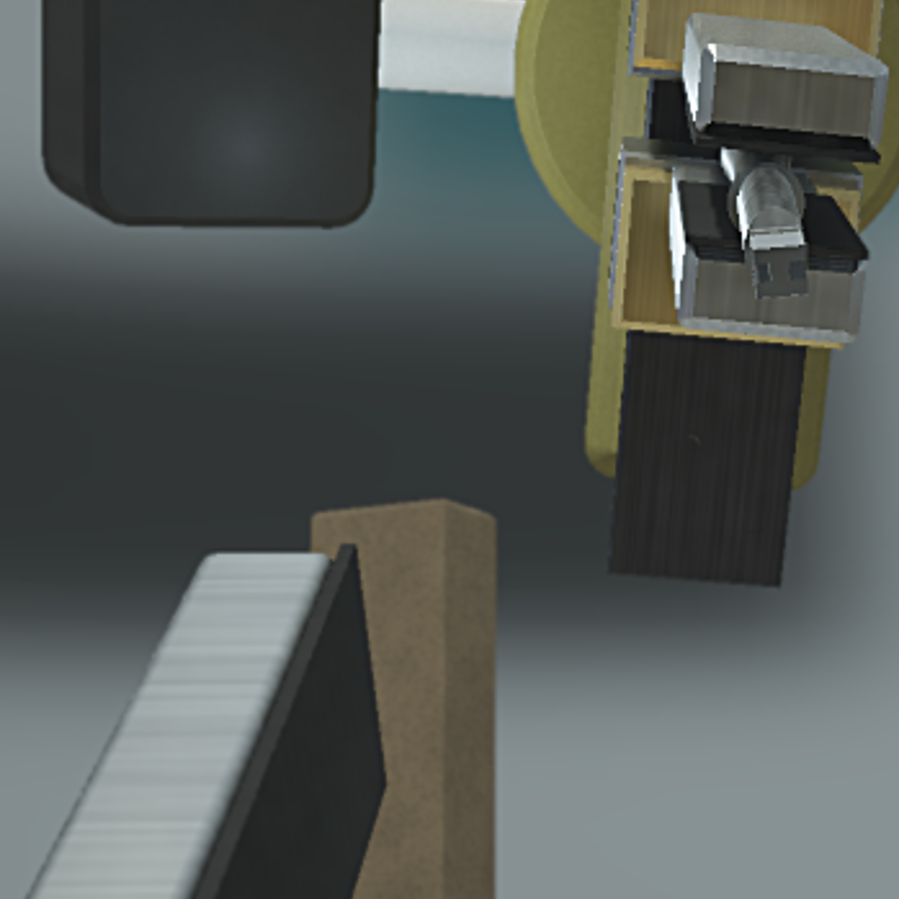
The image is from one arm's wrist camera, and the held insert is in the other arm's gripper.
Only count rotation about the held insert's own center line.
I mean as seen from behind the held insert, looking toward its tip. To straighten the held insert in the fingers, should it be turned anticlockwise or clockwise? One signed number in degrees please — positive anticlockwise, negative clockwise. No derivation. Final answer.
11

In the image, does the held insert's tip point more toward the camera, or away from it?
Toward
